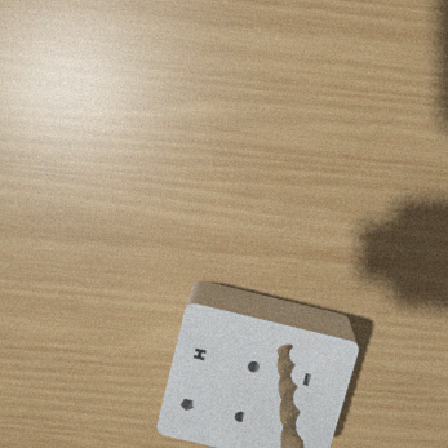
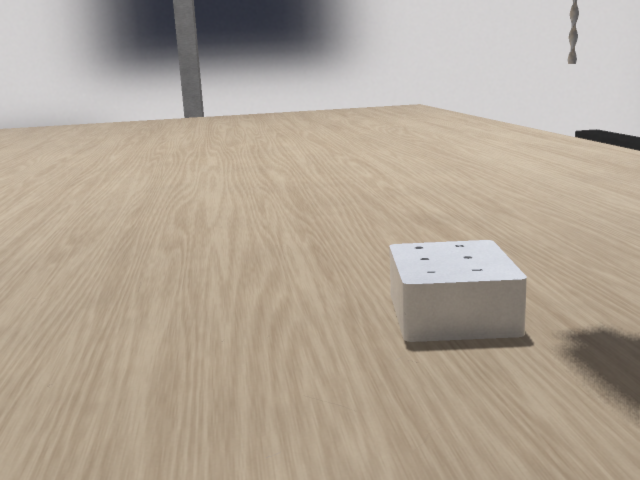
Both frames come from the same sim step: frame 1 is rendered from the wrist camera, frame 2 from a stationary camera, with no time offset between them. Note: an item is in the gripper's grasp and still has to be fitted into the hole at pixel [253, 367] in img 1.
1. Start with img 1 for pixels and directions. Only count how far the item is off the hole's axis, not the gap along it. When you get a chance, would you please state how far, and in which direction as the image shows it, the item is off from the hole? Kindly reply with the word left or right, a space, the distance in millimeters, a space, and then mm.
right 7.0 mm
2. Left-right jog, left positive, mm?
7.0 mm
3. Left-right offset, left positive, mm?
-7.0 mm
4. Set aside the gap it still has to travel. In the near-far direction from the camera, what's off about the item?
It's too near the camera.
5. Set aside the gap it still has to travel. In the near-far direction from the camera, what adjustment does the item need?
Move it farther from the camera.
